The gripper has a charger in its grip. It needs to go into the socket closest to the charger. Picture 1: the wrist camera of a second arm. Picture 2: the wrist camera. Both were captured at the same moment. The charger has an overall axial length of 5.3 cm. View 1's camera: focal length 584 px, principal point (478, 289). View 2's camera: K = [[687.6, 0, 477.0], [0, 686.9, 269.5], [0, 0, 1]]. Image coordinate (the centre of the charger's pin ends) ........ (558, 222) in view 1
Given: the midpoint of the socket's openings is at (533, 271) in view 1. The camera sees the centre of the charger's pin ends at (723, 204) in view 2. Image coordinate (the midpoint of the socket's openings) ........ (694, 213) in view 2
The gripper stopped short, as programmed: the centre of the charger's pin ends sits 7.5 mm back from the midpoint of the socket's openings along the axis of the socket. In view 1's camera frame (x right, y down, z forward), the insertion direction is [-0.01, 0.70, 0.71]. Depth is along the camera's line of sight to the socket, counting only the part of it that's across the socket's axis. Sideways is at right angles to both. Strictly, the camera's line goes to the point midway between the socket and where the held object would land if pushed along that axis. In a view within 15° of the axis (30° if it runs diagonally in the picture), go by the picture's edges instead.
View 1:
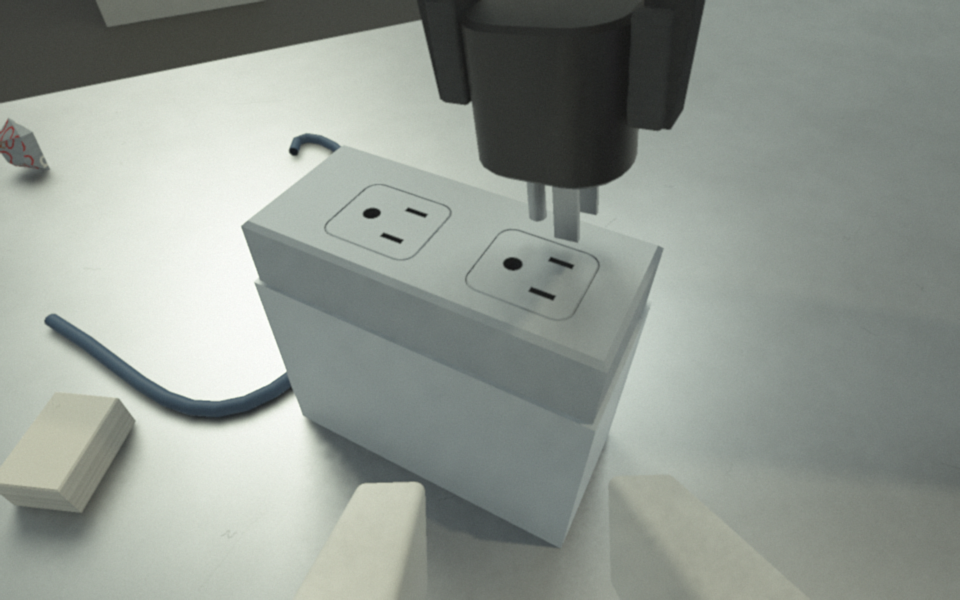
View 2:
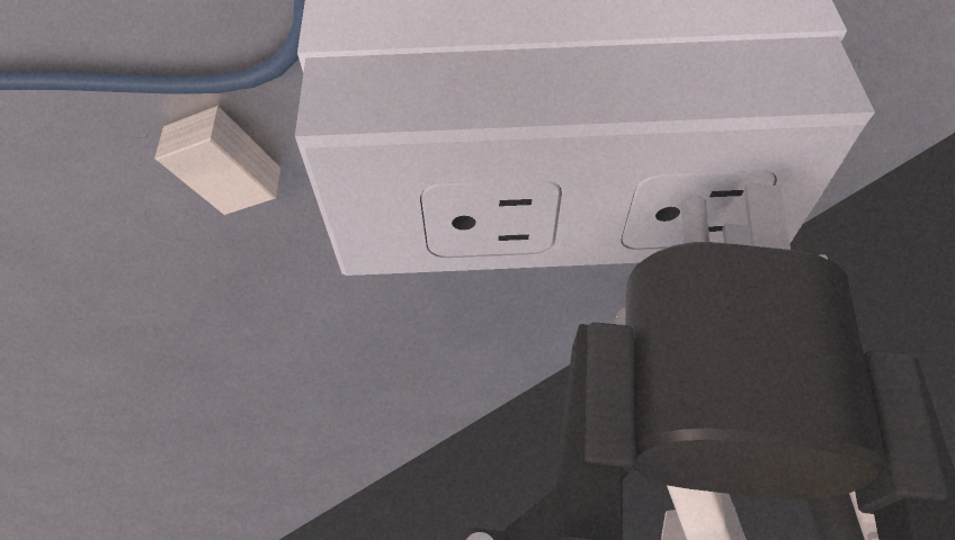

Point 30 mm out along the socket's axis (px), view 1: (544, 172)
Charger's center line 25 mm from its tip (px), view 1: (555, 133)
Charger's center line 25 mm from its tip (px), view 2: (734, 314)
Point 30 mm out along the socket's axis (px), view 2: (727, 336)
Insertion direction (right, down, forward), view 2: [-0.04, -0.84, 0.54]
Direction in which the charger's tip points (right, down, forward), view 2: [0.11, -0.83, 0.54]
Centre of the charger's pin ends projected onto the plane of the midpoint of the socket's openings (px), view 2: (714, 174)
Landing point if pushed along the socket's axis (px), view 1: (555, 243)
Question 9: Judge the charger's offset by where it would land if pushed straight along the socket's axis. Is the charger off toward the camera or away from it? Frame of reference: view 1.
away
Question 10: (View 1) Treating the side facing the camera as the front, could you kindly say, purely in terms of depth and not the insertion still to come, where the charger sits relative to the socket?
Behind it
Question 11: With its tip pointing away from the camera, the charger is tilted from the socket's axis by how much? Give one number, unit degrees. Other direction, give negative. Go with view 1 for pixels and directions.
-3
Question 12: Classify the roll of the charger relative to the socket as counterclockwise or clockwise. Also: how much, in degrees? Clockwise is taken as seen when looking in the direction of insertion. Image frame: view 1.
Clockwise, 2°
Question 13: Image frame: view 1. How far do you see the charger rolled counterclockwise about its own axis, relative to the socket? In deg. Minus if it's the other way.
-2
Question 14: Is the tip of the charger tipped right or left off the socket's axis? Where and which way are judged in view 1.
Right
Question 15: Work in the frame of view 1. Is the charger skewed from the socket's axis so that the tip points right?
Yes
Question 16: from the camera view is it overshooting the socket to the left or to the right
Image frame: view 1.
to the right
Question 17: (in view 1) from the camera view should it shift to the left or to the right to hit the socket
to the left
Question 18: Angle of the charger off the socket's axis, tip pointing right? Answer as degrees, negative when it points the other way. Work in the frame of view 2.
8
